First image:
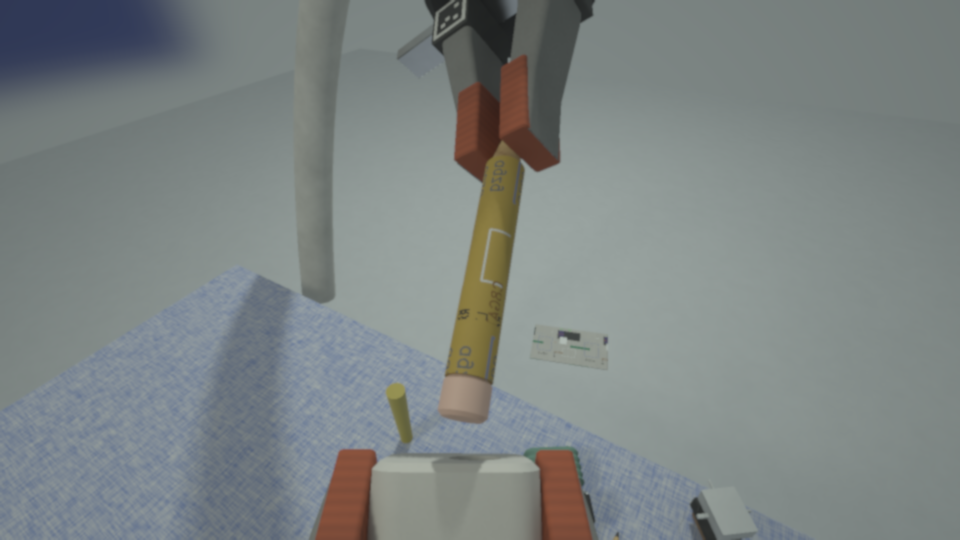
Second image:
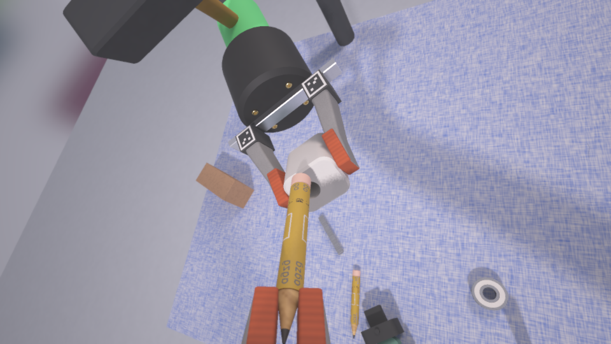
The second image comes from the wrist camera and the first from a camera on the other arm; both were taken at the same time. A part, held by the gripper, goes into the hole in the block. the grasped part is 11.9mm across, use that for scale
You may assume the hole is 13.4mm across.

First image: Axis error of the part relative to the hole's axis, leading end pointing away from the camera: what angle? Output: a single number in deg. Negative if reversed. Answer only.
-8
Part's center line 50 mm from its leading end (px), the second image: [294, 247]
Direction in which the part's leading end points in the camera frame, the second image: [0.07, -0.65, 0.76]

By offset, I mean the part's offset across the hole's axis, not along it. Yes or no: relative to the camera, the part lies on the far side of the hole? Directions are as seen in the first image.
No

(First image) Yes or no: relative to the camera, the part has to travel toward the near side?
No
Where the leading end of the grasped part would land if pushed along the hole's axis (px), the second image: [301, 172]
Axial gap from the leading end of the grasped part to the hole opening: 0.95 cm
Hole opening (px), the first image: [474, 457]
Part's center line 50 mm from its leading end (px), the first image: [493, 235]
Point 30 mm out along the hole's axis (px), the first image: [475, 341]
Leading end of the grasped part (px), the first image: [461, 419]

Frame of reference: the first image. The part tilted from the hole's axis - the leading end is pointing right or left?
Left

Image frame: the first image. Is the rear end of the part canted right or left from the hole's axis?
Right
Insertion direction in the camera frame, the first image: [-0.01, 0.95, -0.30]

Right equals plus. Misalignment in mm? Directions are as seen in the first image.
-3.3 mm

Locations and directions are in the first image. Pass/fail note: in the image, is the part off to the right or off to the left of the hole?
Off to the left
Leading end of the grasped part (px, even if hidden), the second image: [301, 179]
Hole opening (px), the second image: [310, 190]
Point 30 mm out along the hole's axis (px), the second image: [310, 217]
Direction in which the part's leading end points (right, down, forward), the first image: [-0.17, 0.89, -0.42]
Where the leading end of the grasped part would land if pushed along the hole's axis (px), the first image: [461, 463]
